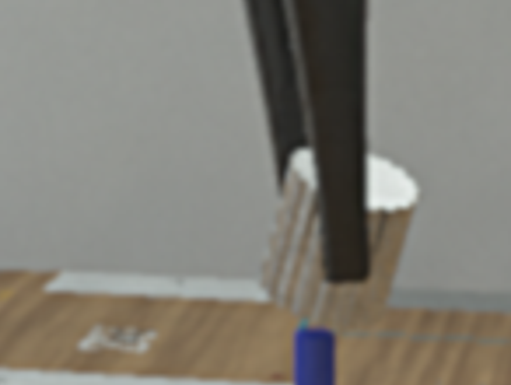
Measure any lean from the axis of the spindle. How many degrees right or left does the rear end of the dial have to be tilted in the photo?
14° left.

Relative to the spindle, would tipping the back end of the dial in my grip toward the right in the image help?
No

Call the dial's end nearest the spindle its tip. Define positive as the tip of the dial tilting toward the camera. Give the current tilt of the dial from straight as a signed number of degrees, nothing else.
-17

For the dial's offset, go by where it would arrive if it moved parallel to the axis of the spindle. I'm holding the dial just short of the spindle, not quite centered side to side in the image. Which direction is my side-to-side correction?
Leftward.

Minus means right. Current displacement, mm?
-1.2 mm

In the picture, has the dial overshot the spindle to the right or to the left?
It has overshot to the right.
